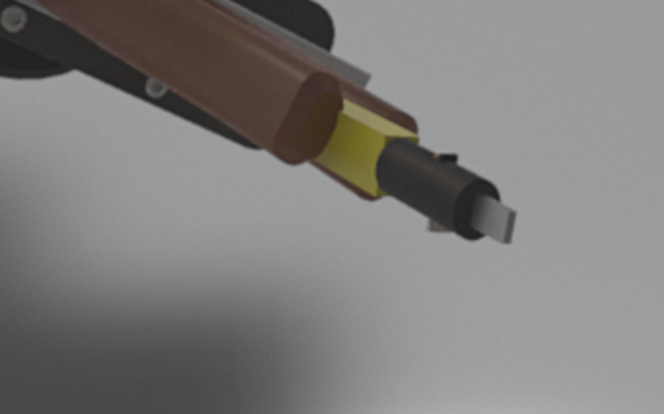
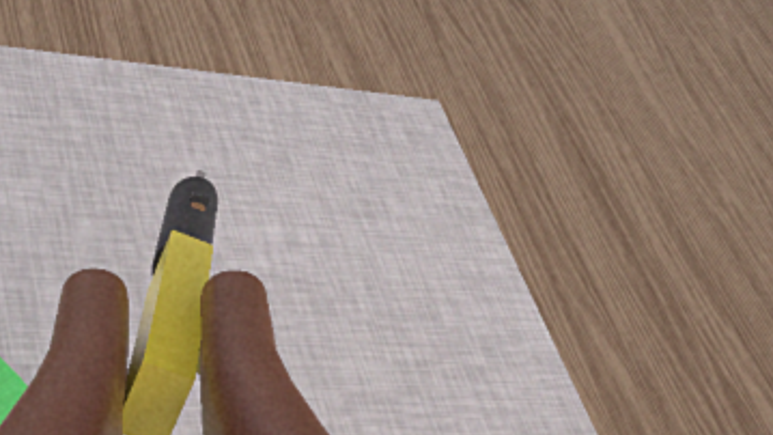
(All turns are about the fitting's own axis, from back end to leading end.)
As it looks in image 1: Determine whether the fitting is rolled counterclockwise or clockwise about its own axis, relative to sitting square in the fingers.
Counterclockwise
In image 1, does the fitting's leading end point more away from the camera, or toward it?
Toward
